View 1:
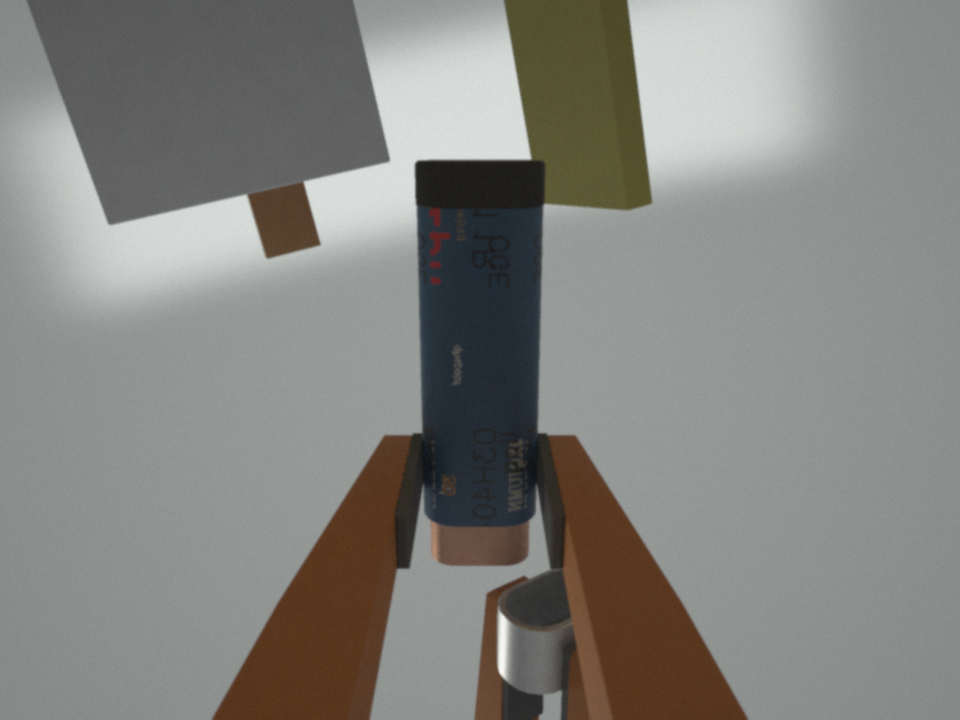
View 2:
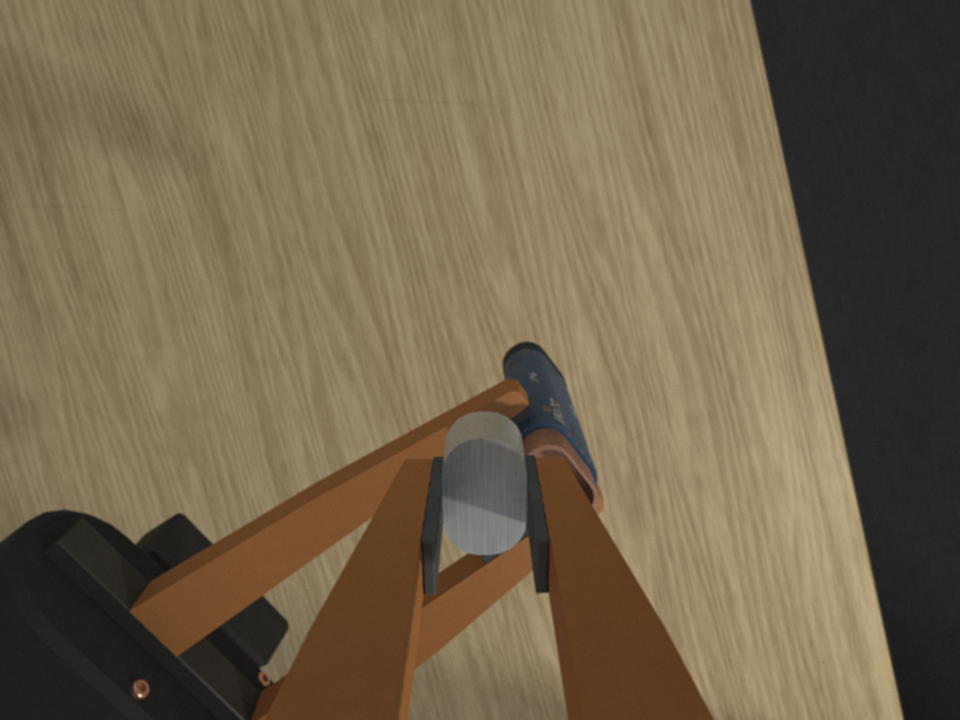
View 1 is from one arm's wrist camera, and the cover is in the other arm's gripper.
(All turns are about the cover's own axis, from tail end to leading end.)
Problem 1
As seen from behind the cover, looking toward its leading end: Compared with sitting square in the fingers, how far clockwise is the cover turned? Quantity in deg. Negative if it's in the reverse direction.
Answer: 0
